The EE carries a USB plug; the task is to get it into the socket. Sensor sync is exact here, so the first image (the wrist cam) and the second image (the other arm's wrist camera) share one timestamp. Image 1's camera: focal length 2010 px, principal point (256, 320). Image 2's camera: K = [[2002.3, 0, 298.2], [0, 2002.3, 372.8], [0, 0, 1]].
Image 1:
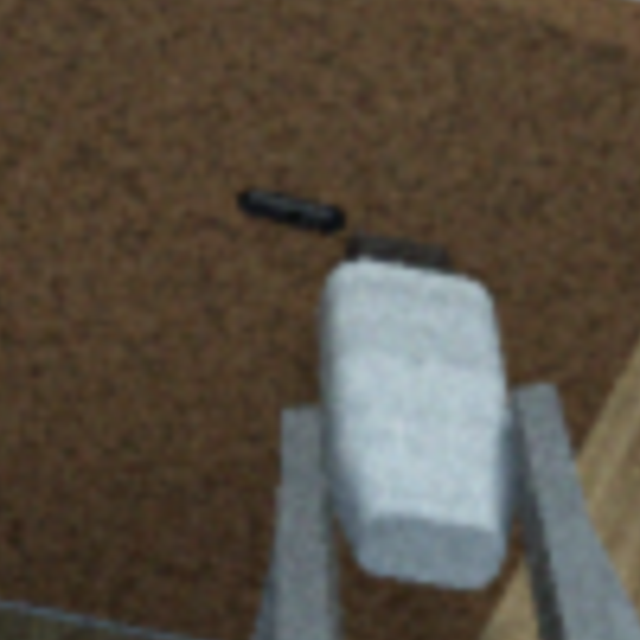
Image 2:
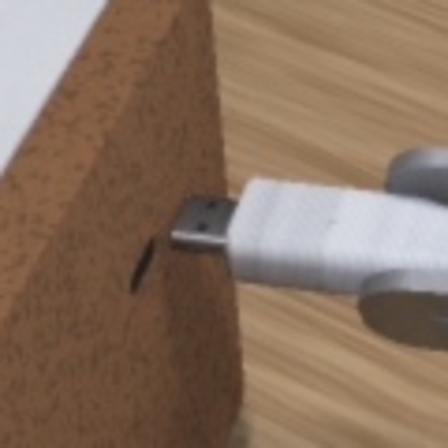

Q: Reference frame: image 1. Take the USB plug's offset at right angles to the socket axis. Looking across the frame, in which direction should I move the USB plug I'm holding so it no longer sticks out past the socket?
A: To the left.
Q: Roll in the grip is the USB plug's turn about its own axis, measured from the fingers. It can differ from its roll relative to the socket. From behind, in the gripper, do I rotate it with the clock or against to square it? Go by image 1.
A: against
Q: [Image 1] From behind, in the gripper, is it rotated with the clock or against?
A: with
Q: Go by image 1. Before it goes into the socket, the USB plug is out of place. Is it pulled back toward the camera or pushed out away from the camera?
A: Pushed out
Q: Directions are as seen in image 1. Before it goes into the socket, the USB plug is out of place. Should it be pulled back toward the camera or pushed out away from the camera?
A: Pulled back
